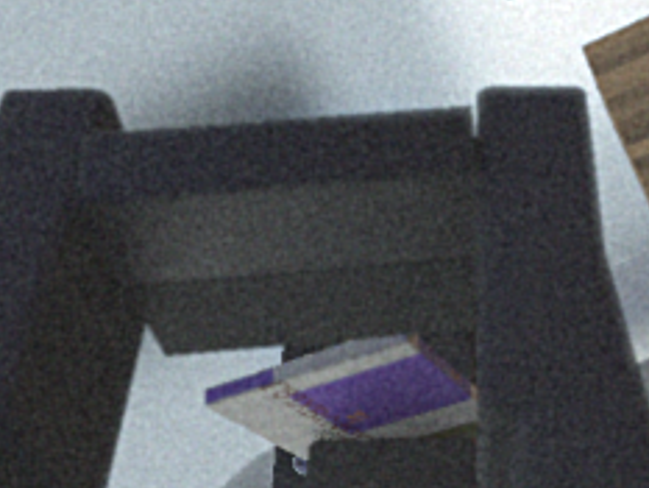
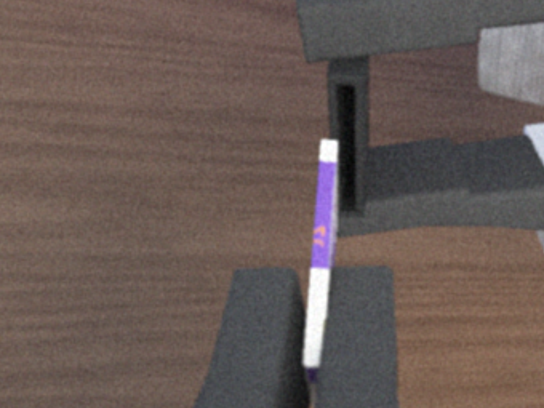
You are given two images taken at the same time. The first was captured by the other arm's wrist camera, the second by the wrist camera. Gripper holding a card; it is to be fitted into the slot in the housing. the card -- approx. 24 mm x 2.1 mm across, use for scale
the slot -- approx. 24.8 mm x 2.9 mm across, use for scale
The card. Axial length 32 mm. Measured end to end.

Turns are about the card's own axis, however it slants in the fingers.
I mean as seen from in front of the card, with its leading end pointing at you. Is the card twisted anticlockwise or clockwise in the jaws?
Anticlockwise
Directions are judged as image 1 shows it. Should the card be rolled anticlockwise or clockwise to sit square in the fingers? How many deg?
8° clockwise
